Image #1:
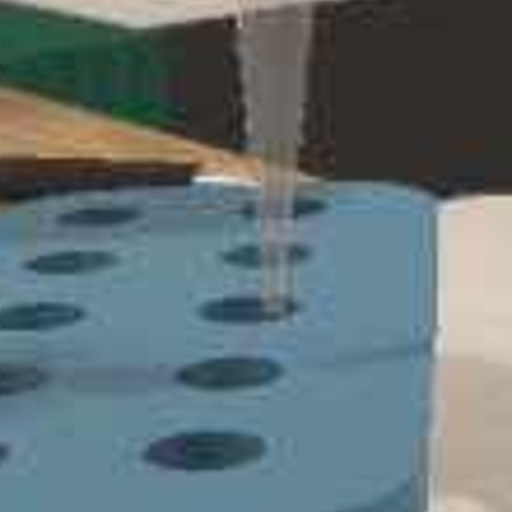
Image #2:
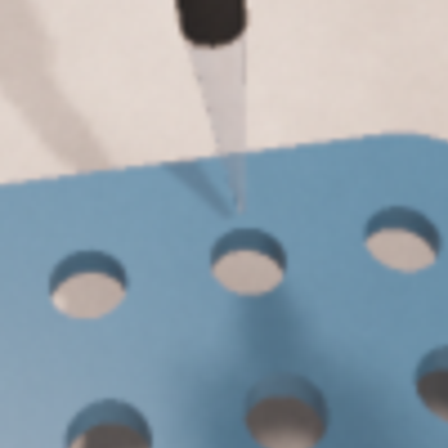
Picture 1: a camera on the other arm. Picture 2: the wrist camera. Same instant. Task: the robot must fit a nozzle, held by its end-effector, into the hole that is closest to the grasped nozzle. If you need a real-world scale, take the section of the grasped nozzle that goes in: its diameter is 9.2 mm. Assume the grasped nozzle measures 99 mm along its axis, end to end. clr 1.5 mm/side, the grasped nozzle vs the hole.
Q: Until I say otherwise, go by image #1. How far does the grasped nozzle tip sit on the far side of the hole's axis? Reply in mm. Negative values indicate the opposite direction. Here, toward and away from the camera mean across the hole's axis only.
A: 0

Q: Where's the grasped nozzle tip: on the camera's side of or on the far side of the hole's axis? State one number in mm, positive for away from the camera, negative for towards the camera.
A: 0

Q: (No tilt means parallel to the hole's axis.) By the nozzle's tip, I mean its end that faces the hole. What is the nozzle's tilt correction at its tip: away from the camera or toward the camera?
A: The tip needs 6.8° away from the camera.

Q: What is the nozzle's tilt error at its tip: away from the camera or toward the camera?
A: The tip is off by 6.8° toward the camera.

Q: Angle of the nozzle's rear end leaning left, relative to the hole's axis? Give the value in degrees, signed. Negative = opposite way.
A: -3.8

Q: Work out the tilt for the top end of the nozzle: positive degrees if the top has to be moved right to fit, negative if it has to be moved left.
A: -3.8°

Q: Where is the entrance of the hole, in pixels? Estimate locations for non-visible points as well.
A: (229, 373)

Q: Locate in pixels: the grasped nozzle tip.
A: (273, 313)

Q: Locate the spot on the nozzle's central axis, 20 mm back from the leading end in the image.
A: (274, 126)

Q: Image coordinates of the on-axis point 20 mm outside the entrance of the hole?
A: (217, 192)

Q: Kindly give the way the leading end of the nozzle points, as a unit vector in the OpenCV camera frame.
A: [0.00, 0.99, 0.14]

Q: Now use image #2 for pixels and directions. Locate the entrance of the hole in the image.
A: (248, 260)

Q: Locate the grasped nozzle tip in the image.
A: (241, 208)

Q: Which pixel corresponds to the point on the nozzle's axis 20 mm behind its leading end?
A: (228, 119)

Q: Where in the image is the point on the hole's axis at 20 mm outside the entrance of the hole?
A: (253, 177)

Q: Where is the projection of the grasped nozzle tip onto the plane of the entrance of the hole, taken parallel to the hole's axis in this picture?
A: (240, 233)

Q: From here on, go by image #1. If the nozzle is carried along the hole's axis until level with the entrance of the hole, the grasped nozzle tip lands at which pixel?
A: (276, 371)
